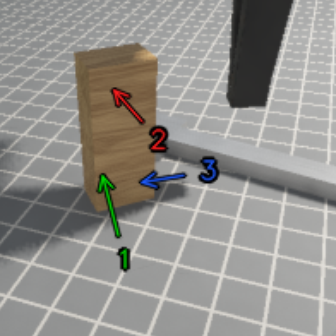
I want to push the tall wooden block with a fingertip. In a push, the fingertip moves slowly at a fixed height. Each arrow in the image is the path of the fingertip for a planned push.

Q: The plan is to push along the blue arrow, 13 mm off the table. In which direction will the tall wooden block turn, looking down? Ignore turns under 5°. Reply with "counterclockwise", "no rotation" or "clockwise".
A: clockwise
